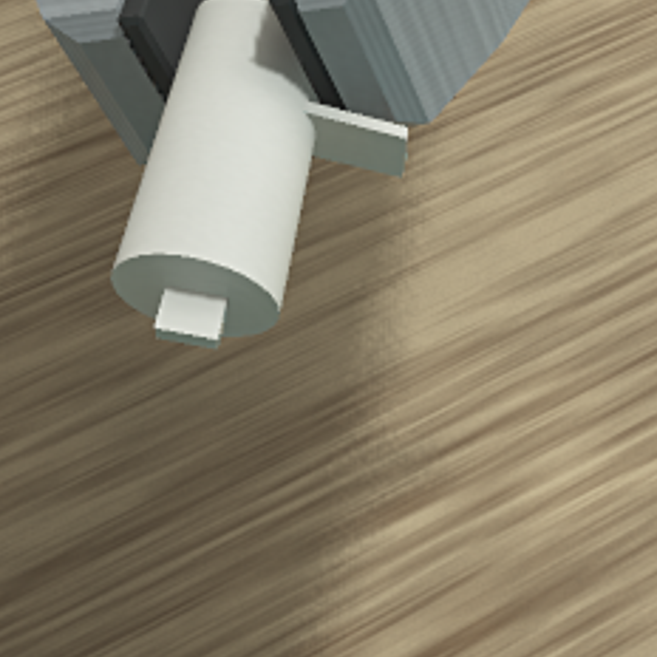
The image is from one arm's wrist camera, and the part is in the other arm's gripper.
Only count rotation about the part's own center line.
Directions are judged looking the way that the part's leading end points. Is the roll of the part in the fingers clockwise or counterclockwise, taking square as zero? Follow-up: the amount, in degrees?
27° counterclockwise
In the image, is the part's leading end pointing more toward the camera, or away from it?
toward
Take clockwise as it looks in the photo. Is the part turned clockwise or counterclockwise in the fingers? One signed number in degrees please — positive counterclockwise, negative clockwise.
-27
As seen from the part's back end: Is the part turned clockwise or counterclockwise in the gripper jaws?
counterclockwise
